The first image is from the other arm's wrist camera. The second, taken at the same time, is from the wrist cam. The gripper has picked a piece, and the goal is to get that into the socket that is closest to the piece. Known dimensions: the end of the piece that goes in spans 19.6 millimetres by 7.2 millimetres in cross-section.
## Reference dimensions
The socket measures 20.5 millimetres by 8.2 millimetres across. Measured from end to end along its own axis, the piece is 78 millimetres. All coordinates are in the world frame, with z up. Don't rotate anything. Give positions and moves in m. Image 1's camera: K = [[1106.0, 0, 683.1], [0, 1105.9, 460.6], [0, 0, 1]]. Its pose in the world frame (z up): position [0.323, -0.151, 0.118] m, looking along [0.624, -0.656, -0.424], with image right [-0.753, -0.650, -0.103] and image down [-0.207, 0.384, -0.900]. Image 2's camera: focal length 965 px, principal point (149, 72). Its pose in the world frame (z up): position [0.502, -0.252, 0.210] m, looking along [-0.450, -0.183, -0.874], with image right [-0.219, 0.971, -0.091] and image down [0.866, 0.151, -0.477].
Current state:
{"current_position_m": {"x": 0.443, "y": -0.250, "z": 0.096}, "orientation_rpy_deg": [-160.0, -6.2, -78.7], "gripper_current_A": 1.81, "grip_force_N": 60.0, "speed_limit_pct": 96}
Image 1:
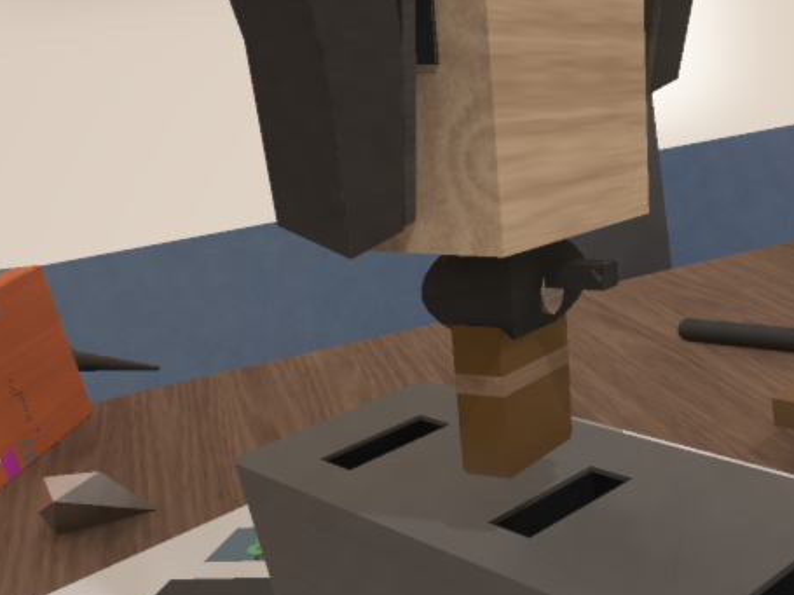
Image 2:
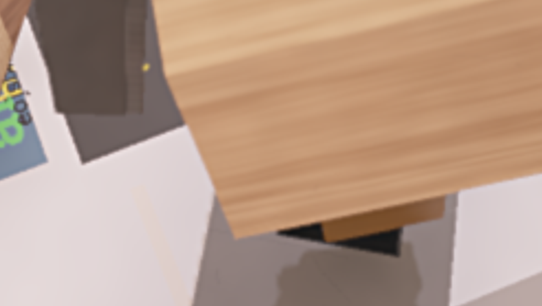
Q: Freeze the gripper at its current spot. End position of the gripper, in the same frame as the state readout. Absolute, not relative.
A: {"x": 0.443, "y": -0.250, "z": 0.096}
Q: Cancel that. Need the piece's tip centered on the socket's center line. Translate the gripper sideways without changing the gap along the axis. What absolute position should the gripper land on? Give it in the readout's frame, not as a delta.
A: {"x": 0.442, "y": -0.256, "z": 0.096}
